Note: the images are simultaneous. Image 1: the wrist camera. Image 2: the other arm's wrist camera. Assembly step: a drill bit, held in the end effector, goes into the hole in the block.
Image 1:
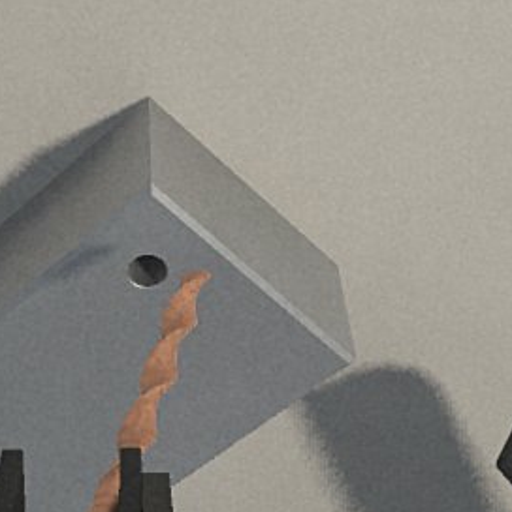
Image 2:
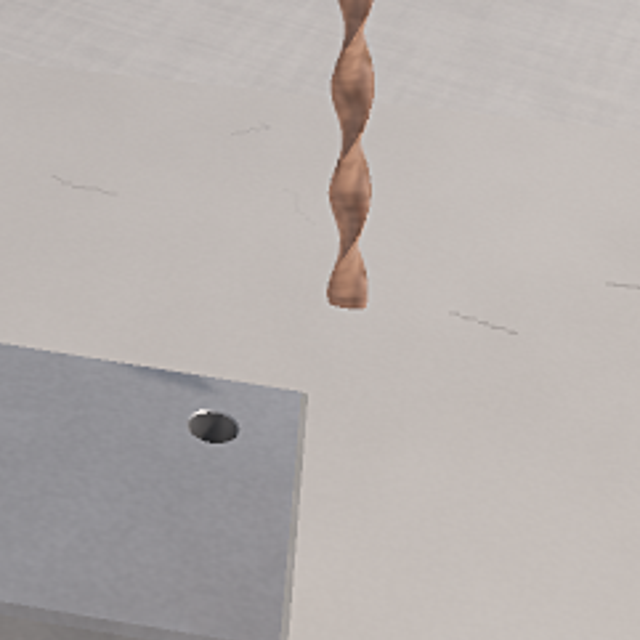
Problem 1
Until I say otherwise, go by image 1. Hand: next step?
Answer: Tilt the drill bit's rear end 14° right, pivoting on its leading end. Shift the drill bit 5 mm left and 8 mm to the far side. Then slide it straight in.
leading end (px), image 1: [195, 277]
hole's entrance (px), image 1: [147, 271]
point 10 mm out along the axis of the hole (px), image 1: [148, 325]
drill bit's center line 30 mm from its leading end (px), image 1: [123, 475]
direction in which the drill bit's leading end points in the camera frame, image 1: [0.28, -0.61, 0.74]
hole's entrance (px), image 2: [213, 426]
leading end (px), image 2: [347, 304]
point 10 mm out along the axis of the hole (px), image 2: [231, 333]
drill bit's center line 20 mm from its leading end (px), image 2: [353, 65]
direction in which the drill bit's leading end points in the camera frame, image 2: [0.07, 0.82, 0.56]
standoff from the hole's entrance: 13 mm
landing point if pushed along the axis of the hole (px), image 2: [317, 423]
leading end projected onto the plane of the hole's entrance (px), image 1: [190, 208]
